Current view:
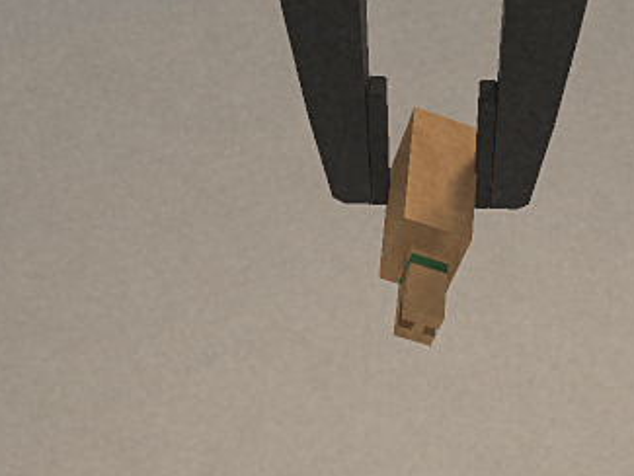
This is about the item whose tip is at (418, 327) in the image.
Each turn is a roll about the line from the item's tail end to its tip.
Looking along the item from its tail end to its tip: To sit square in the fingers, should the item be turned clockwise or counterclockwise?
clockwise
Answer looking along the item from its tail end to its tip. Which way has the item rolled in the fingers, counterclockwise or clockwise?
counterclockwise
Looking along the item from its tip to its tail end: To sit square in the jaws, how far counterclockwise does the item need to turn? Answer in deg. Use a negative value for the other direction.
19.1
